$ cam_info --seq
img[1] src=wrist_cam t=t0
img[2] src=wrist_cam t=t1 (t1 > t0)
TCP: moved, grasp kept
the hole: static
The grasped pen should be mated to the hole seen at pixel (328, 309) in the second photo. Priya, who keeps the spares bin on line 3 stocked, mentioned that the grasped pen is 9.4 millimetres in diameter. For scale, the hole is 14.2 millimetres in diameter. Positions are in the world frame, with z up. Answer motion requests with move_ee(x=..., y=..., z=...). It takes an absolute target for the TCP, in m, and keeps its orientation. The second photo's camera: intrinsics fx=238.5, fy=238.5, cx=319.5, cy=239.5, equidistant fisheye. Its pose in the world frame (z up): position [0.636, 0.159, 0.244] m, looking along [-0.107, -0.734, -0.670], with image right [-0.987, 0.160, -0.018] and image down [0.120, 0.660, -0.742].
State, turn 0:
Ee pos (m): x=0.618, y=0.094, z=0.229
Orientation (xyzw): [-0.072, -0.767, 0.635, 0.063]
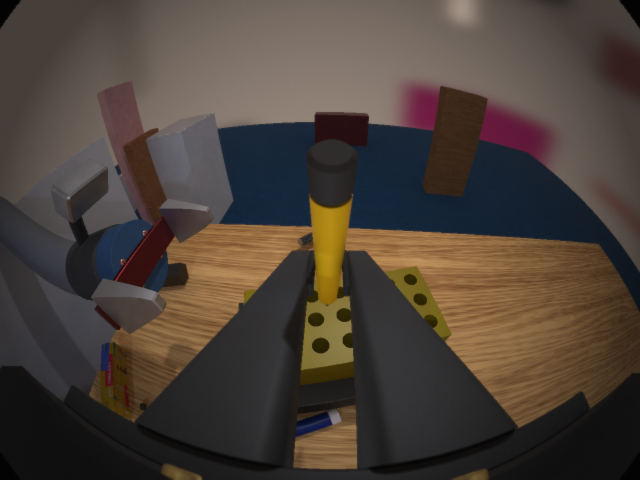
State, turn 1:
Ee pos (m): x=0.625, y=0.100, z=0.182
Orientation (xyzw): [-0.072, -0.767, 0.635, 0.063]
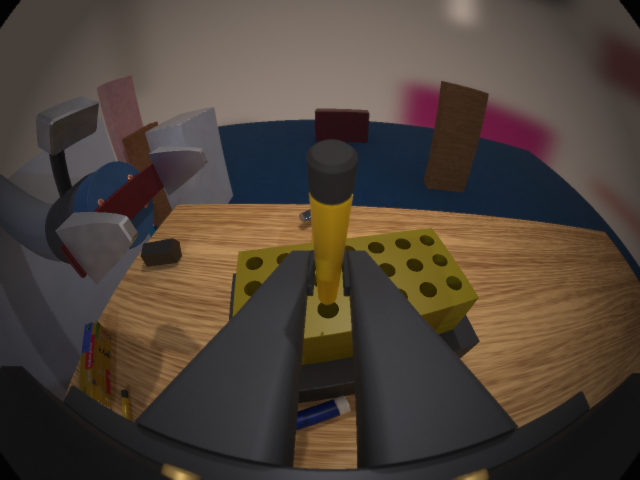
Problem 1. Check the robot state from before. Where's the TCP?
x=0.625, y=0.100, z=0.182
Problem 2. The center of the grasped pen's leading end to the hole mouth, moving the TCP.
move_ee(x=0.623, y=0.091, z=0.163)
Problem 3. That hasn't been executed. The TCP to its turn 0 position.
move_ee(x=0.618, y=0.094, z=0.229)
